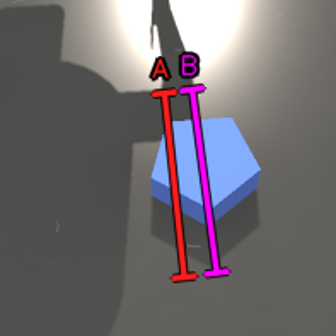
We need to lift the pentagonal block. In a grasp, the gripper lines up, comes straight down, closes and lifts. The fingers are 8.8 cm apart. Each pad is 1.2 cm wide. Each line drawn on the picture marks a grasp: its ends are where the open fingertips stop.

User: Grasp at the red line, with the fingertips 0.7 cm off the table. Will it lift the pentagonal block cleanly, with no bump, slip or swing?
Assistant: Yes
